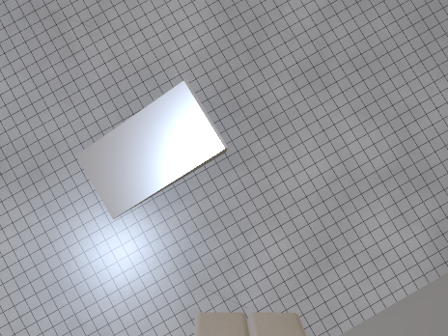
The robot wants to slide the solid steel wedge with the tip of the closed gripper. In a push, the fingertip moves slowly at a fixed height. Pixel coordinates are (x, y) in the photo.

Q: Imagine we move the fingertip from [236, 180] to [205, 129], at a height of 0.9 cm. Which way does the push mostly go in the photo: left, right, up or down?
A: up

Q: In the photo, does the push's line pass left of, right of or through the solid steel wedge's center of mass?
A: Right of it

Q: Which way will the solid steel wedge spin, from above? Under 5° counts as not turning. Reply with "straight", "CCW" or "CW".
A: CCW
